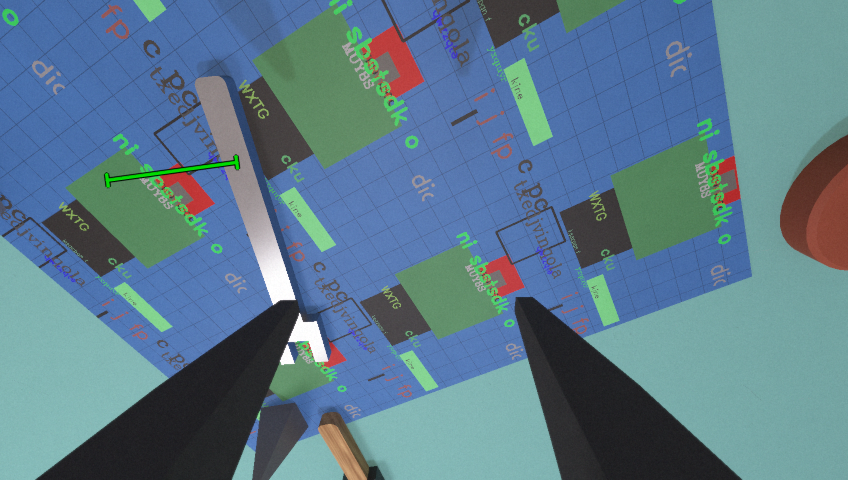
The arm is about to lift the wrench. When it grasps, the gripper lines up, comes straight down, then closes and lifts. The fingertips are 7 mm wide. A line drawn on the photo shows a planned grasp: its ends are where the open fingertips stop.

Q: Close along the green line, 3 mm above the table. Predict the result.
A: A finger hits the wrench on the way in.

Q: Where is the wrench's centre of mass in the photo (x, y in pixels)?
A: (273, 256)
